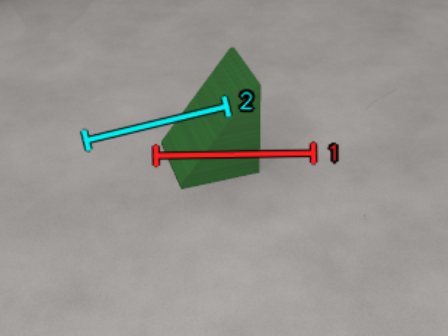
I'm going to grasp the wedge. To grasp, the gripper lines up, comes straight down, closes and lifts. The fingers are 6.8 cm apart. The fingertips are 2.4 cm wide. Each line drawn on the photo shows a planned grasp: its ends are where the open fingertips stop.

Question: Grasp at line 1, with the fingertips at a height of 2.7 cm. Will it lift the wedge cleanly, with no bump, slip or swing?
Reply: No
